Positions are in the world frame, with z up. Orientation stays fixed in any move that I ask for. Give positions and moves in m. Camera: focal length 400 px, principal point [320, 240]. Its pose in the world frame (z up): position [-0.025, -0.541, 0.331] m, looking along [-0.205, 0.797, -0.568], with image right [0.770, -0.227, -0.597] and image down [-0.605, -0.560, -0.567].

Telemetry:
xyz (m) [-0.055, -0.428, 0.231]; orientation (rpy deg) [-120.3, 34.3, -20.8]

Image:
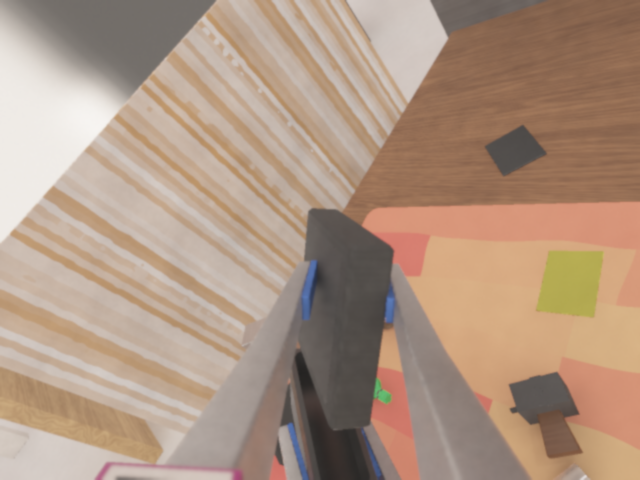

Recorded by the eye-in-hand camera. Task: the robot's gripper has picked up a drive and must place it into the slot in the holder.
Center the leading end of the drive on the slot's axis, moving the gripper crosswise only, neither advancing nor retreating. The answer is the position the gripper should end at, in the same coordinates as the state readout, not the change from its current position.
[-0.055, -0.429, 0.231]

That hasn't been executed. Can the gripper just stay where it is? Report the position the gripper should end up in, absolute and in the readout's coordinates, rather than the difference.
[-0.055, -0.428, 0.231]

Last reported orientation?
[-120.3, 34.3, -20.8]
